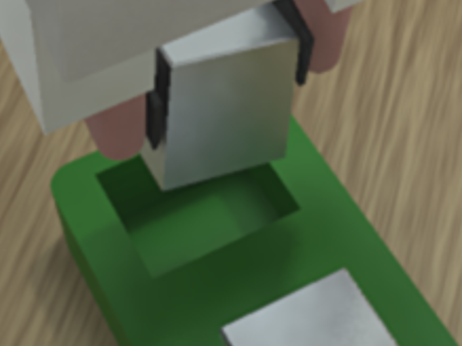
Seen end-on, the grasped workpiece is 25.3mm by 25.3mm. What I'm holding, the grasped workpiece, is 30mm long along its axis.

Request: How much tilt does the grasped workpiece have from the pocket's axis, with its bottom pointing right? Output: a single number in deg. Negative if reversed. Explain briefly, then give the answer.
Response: Bottom at [198, 135]
20 mm back along its center line: [205, 54]
If it were straight, that would be at [183, 61]
The difference has a component of 23.2 px right
At about 5.38 px/mm, that's 23.2 / 5.38 = 4.3 mm
Its top leans asin(4.3 / 20) = 12° that way, so its bottom points left
So: -12
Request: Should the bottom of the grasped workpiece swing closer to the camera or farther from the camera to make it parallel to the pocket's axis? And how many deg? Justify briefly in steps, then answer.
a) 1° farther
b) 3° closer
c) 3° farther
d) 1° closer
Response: Bottom at [198, 135]
20 mm back along its center line: [205, 54]
If it were straight, that would be at [183, 61]
The difference has a component of 4.2 px farther from the camera
At about 3.58 px/mm, that's 4.2 / 3.58 = 1.2 mm
Its top leans asin(1.2 / 20) = 3° that way, so its bottom points closer to the camera
So: c
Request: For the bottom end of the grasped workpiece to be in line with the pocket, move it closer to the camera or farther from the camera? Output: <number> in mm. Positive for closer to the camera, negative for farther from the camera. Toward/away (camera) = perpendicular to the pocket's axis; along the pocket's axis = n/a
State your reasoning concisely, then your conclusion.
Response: Bottom at [198, 135], pocket at [196, 191]
Gap along the axis ≈ 20.2 mm
Pushed straight in, it lands at [212, 204]
Its miss has a component of 16.4 px closer to the camera
Scale that way ≈ 3.64 px/mm
Offset = 16.4 / 3.64 = 4.5 mm
So: -4.5
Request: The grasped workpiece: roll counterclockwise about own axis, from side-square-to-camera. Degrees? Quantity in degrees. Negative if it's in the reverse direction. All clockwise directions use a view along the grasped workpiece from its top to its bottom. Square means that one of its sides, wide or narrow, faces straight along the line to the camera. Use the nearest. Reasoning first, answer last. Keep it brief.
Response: Across its bottom, its midline runs from [139, 150] to [255, 120]
Square to the camera, that would run from [135, 131] to [260, 138]
So it's rolled about 26° counterclockwise
So: 26
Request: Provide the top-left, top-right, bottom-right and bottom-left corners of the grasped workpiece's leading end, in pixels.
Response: [116, 112], [230, 84], [281, 158], [164, 190]
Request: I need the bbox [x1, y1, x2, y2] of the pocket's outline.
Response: [94, 112, 301, 278]
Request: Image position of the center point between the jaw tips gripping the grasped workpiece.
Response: [210, 77]
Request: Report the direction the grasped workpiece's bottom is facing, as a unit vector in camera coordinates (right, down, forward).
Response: [-0.15, 0.85, 0.50]
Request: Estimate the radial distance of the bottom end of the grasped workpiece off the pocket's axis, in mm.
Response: 5.3 mm
